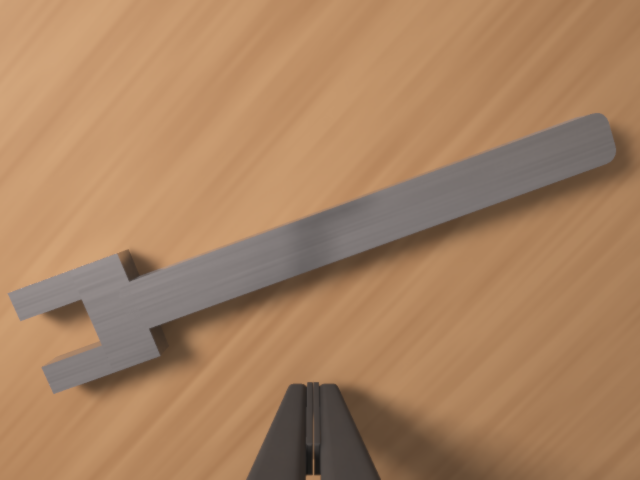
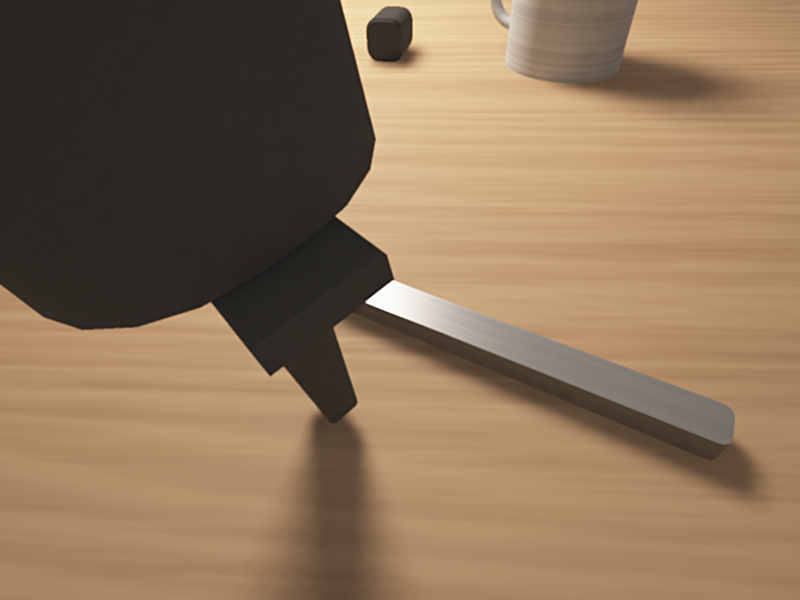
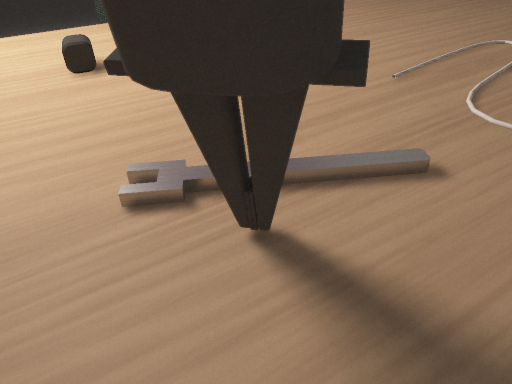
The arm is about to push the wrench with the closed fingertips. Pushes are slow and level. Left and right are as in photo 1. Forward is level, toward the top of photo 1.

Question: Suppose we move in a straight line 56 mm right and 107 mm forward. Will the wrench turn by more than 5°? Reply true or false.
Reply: true

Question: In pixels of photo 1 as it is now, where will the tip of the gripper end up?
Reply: (506, 46)

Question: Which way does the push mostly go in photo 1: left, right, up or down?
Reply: up

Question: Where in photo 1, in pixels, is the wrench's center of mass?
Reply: (289, 248)

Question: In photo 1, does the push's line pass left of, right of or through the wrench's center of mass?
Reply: Right of it

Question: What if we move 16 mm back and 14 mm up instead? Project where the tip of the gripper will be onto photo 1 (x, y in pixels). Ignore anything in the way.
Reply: (313, 468)
